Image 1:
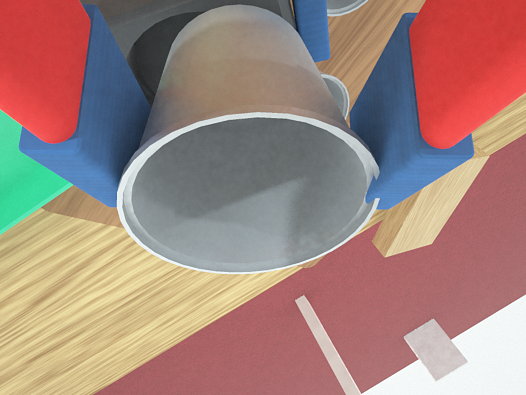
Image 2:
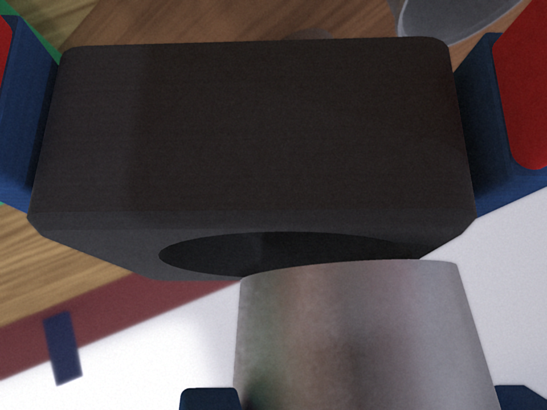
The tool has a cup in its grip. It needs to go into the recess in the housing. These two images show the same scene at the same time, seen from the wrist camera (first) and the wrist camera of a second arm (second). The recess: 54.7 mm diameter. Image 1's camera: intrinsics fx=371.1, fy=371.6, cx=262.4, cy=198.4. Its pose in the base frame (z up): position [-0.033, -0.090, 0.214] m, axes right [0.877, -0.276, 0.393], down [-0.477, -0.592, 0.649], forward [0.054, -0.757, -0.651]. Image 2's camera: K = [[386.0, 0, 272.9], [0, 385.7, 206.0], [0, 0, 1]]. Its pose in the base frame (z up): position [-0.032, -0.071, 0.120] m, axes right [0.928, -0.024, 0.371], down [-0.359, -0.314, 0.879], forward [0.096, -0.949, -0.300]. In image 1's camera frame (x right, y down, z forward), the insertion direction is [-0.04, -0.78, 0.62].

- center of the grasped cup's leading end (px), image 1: x=239, y=77
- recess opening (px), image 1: x=210, y=96
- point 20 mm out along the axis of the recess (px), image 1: x=207, y=137
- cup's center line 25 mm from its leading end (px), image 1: x=244, y=133
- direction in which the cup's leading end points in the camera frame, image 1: [-0.10, -0.79, 0.61]
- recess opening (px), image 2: x=284, y=262
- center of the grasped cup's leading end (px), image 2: x=344, y=276
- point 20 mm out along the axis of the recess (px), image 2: x=284, y=357
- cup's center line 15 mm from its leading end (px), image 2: x=352, y=354
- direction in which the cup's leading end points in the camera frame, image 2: [-0.05, -0.96, 0.29]
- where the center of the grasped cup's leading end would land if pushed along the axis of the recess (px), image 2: x=343, y=256
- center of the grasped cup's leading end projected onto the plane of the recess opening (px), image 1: x=239, y=69
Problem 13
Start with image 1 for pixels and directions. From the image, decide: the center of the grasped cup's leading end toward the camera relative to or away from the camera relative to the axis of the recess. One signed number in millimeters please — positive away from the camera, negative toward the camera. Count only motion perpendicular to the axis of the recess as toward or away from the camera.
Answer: -10.8
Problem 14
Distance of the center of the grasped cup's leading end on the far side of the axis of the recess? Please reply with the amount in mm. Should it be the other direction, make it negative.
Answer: -10.8
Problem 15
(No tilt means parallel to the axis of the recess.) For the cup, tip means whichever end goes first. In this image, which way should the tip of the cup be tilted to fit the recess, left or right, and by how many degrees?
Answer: Right, 3 degrees
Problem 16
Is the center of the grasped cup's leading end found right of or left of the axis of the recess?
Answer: right
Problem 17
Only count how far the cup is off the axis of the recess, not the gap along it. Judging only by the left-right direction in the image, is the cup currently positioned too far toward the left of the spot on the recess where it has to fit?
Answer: No
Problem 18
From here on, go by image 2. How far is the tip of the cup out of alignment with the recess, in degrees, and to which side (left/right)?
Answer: 3 degrees, left
